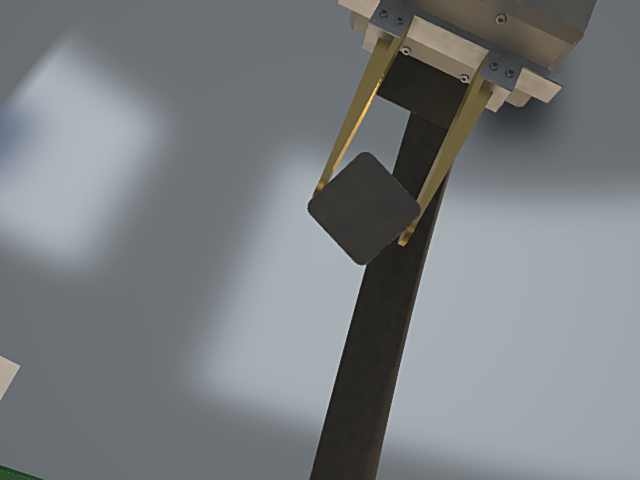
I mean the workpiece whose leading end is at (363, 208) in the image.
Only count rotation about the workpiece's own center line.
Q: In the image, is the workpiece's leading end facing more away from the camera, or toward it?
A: Toward

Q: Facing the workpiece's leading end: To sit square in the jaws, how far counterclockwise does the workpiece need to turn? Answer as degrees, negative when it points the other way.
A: 20

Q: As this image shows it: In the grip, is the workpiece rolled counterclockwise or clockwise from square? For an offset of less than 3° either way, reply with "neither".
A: Clockwise

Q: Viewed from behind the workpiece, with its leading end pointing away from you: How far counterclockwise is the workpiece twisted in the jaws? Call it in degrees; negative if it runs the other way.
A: 20

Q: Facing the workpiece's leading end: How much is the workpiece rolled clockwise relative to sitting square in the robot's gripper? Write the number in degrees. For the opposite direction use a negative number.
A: 20
